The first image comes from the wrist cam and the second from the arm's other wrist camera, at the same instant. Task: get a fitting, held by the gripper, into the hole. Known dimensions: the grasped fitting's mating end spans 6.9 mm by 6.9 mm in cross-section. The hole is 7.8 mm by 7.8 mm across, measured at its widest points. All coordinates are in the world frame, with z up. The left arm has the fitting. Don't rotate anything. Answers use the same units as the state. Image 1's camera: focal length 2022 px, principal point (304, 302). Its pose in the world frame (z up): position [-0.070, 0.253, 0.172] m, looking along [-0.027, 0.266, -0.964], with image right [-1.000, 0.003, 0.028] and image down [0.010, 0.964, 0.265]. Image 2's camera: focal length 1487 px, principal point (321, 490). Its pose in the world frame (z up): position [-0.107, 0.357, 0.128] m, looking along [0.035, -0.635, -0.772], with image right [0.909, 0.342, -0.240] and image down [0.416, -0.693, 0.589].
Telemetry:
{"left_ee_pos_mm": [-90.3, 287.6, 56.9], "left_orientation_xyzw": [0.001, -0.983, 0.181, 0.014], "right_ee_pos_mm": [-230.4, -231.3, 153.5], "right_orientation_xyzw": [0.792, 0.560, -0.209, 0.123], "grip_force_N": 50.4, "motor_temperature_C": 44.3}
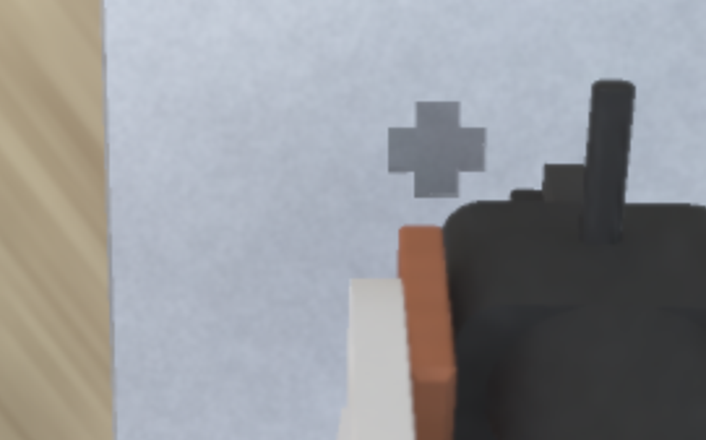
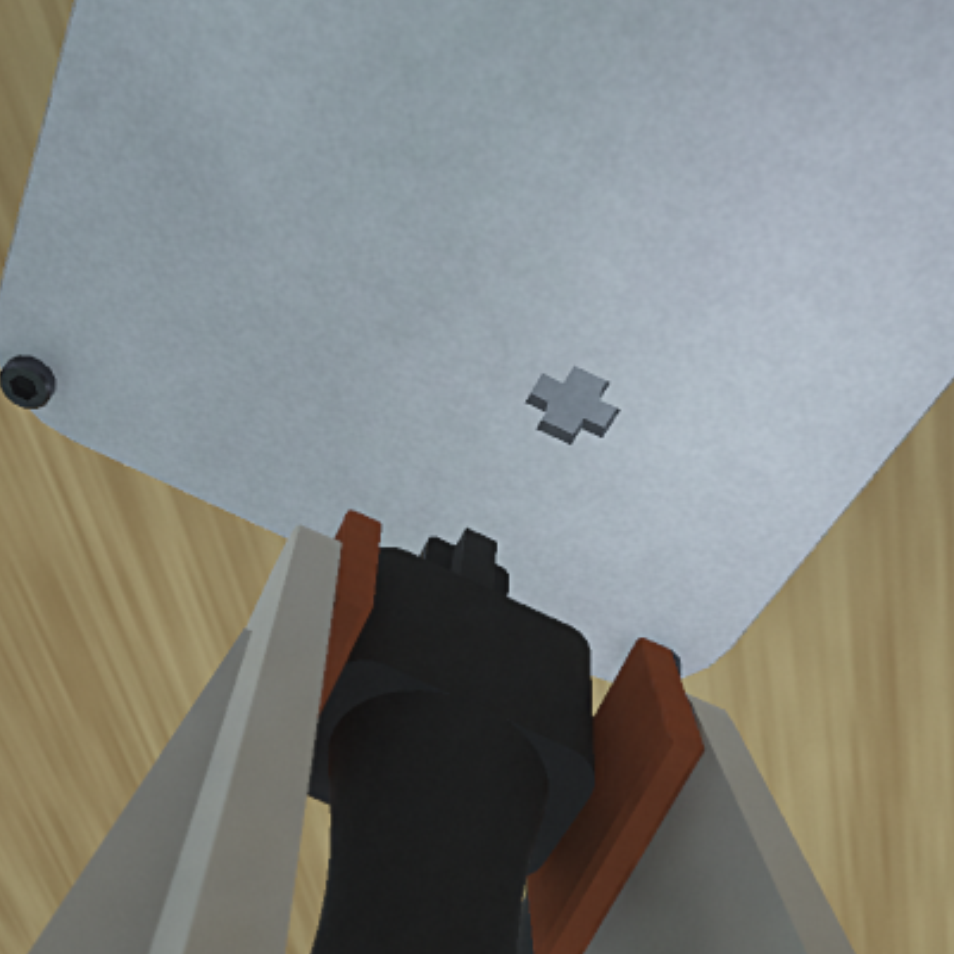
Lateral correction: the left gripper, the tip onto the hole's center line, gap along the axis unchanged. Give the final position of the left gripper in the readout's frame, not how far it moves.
[-84.5, 288.7, 56.9]

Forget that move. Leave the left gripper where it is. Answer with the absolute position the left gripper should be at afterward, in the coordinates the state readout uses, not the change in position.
[-90.3, 287.6, 56.9]
